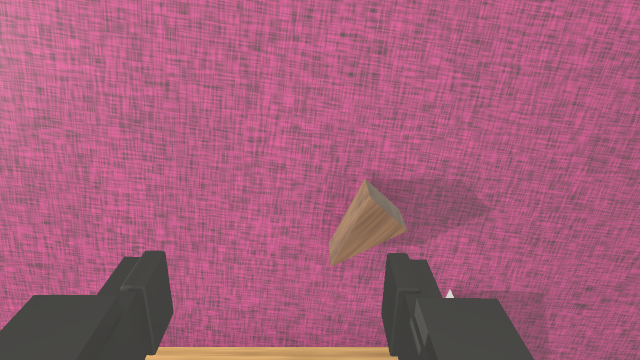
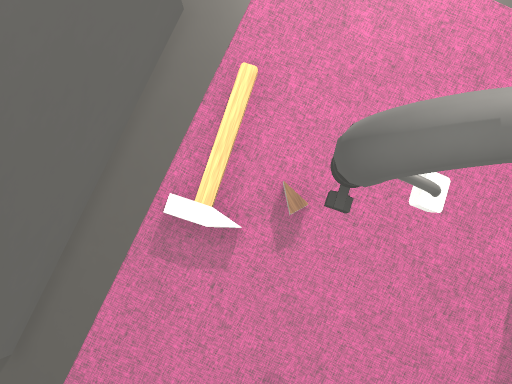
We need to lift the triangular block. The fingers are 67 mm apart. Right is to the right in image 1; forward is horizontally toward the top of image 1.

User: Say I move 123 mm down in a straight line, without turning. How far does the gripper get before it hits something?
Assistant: All the way
